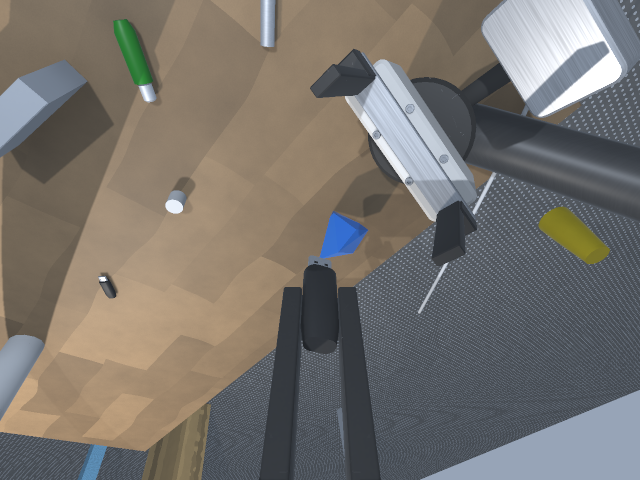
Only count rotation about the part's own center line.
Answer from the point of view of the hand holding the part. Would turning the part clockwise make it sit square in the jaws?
No
